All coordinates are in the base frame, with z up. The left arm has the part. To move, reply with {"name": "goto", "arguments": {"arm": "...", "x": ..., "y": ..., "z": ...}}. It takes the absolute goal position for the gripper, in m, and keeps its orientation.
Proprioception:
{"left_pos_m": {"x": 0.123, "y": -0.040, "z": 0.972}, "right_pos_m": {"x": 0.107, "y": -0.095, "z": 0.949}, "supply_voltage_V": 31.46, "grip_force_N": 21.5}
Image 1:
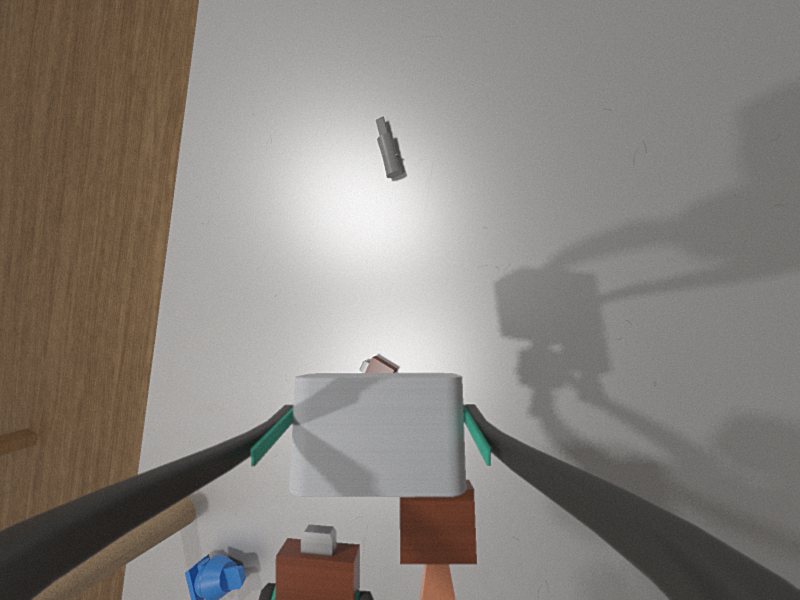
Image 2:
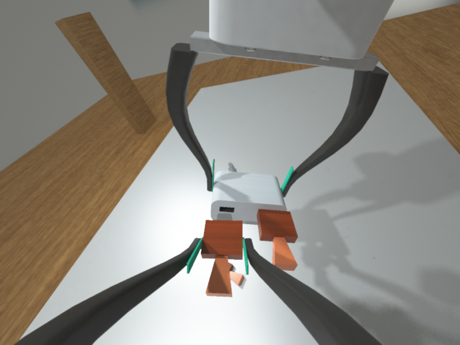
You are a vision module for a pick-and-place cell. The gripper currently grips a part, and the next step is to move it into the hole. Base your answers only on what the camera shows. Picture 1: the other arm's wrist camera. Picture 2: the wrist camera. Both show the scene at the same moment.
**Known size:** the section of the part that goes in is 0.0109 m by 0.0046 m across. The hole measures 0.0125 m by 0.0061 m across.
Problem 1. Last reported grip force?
21.5 N
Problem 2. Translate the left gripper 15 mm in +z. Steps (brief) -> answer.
Now at {"x": 0.123, "y": -0.040, "z": 0.972}
Move by {"x": 0.000, "y": 0.000, "z": 0.015}
x: 0.123 + 0.000 = 0.123
y: -0.040 + 0.000 = -0.040
z: 0.972 + 0.015 = 0.987
=> {"name": "goto", "arguments": {"arm": "left", "x": 0.123, "y": -0.040, "z": 0.987}}
